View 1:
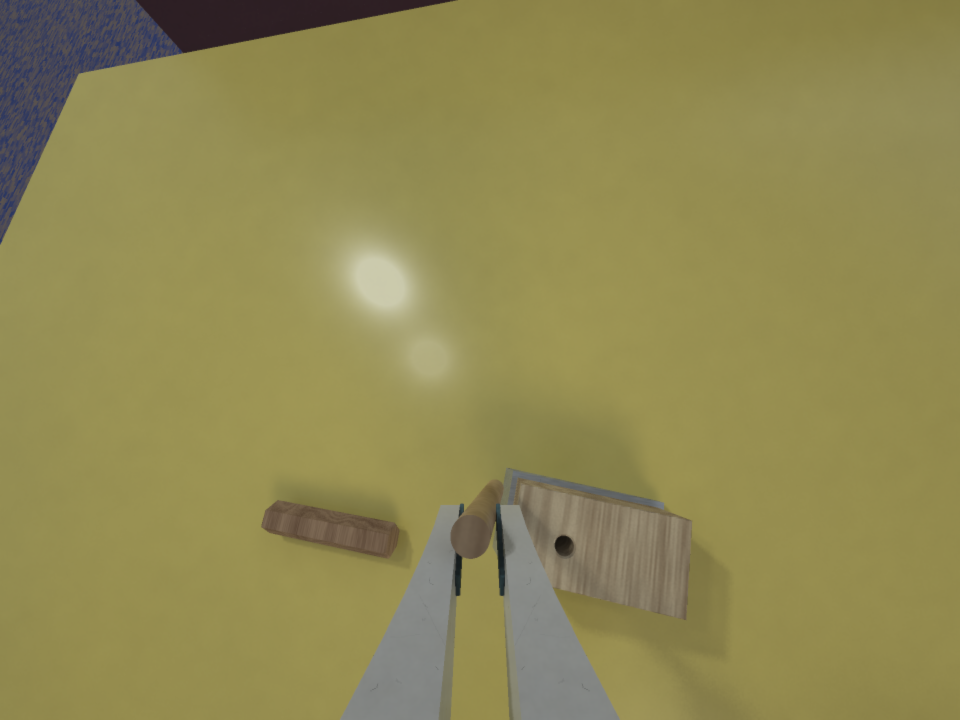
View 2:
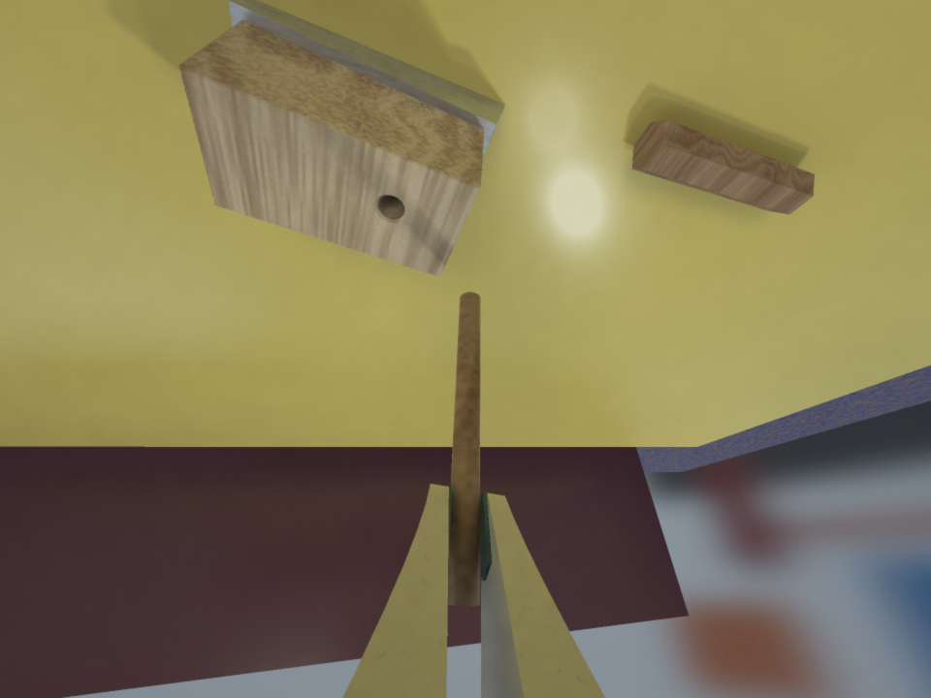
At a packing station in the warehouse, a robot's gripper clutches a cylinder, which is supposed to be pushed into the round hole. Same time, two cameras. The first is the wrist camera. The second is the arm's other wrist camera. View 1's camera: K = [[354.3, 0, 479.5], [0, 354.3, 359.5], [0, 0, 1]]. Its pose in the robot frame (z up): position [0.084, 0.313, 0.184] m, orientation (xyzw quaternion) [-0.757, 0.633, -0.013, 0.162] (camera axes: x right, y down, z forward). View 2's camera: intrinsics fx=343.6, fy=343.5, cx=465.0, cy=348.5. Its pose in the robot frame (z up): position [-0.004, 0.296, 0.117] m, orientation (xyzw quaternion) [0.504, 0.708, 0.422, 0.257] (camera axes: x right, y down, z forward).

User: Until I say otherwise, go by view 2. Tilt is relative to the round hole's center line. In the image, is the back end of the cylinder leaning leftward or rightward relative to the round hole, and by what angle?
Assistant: Rightward, 2°

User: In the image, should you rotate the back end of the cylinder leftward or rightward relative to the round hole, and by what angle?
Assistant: Leftward, 2°

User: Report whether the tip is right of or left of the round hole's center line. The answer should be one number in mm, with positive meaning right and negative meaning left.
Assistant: +25.3

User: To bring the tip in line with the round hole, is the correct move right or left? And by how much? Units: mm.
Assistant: left, 25.3 mm

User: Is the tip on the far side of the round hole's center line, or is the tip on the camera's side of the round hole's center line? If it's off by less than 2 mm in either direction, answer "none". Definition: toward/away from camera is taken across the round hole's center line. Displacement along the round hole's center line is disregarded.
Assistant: far side
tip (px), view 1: (494, 488)
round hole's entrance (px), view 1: (564, 546)
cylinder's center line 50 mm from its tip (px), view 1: (482, 511)
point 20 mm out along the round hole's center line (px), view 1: (575, 563)
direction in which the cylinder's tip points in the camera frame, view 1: [0.09, 0.25, 0.96]
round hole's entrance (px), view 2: (390, 209)
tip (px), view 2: (470, 299)
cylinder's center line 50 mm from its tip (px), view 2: (465, 472)
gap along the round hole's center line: 7.6 mm
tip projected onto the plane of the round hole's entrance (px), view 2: (471, 280)
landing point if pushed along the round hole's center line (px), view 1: (495, 486)

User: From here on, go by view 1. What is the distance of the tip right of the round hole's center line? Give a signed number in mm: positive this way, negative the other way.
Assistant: -24.6

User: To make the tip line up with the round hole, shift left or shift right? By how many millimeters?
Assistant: right, 24.6 mm
